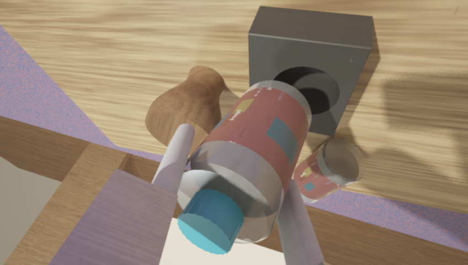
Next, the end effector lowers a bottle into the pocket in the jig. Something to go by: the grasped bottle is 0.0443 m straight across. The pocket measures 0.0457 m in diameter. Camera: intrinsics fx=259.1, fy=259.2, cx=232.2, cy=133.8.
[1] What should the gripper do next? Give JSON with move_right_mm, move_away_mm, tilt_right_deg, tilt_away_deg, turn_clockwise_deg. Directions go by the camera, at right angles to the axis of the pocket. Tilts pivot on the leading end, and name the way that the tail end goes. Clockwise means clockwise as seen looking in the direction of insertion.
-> {"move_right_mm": 14.8, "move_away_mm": 6.6, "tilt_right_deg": 8, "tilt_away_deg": 19, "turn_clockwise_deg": 0}
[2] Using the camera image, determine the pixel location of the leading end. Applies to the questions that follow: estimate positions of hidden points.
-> (275, 112)
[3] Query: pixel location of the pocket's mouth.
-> (303, 93)
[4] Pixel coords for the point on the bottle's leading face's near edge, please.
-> (282, 83)
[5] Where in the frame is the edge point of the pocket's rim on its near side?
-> (311, 67)
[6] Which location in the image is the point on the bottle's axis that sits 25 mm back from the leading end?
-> (262, 135)
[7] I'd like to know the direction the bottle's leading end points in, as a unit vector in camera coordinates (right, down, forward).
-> [0.41, -0.55, 0.73]
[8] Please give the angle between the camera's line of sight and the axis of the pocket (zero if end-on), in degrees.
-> 46
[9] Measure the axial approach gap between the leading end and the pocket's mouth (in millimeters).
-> 27.4
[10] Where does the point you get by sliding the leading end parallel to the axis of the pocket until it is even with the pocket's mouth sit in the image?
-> (283, 82)
